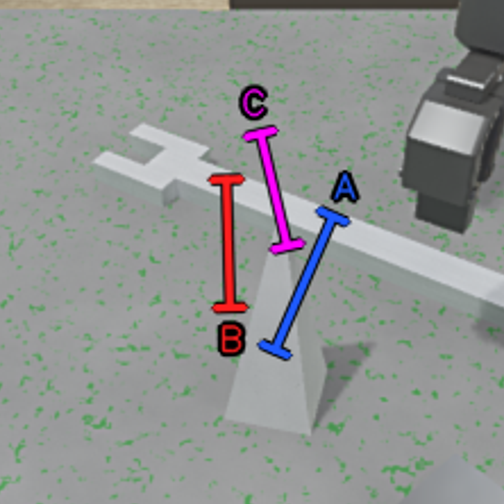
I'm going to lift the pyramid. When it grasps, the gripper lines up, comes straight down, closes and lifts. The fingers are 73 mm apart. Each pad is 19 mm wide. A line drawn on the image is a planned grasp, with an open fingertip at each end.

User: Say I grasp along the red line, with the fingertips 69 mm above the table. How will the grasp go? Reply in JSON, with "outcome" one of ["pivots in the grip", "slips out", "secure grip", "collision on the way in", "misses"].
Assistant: {"outcome": "misses"}
